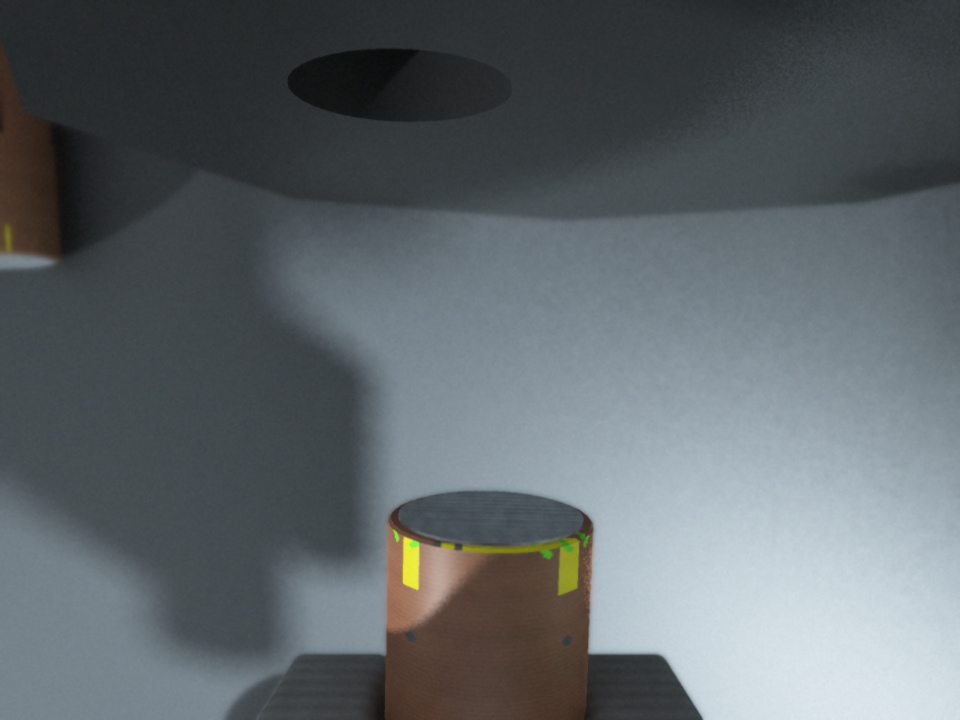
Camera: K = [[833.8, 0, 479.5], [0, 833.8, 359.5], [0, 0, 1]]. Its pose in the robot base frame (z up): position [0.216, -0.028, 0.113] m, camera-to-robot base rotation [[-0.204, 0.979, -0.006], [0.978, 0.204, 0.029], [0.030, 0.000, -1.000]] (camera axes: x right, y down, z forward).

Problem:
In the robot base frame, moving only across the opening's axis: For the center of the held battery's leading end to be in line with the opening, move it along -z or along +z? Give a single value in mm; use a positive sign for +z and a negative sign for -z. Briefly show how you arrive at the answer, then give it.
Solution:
Move right ≈ -6.2 mm, along [-0.20, 0.98, -0.01]
Move to the far side ≈ -0.1 mm, along [0.00, -0.01, -1.00]
z: -6.2 × -0.01 + -0.1 × -1.0 = 0.2 mm
So: 0.2
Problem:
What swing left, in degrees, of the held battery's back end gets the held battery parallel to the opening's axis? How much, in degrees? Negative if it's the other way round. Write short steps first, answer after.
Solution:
Leading end at (490, 513)
10 mm back along its center line: (486, 651)
If it were straight, that would be at (490, 657)
The difference has a component of 3.4 px left
At about 14.19 px/mm, that's 3.4 / 14.19 = 0.2 mm
Its back end leans asin(0.2 / 10) = 1° that way, so its leading end points right
So: -1
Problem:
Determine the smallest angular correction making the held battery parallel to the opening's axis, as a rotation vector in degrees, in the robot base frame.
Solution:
[1, -6, 1]
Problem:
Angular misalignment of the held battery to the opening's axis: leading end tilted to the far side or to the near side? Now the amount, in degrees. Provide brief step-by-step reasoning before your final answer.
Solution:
Leading end at (490, 513)
10 mm back along its center line: (486, 651)
If it were straight, that would be at (490, 657)
The difference has a component of 5.1 px to the far side
At about 5.06 px/mm, that's 5.1 / 5.06 = 1.0 mm
Its back end leans asin(1.0 / 10) = 6° that way, so its leading end points to the near side
So: 6 deg to the near side
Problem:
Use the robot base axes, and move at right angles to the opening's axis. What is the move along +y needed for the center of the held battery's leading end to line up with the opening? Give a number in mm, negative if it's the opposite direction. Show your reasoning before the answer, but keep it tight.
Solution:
Move right ≈ -6.2 mm, along [-0.20, 0.98, -0.01]
Move to the far side ≈ -0.1 mm, along [0.00, -0.01, -1.00]
y: -6.2 × 0.98 + -0.1 × -0.01 = -6.1 mm
So: -6.1
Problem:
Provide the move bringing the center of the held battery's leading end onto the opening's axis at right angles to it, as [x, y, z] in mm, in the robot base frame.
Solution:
[1.3, -6.1, 0.1]
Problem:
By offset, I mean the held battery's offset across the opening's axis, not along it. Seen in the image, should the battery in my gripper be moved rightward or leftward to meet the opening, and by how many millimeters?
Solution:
Leftward, 6.2 mm
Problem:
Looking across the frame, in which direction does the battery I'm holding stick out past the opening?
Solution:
To the right.
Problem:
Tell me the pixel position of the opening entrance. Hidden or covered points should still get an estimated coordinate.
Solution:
(401, 90)
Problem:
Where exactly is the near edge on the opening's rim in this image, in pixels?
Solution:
(394, 48)
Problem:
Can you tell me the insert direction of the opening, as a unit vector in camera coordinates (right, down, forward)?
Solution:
[0.00, -1.00, 0.00]
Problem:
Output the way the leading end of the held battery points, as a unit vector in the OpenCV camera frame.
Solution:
[0.03, -0.99, -0.10]
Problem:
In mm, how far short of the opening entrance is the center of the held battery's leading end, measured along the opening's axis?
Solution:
29.5 mm
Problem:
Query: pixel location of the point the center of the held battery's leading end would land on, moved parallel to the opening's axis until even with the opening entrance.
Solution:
(490, 91)
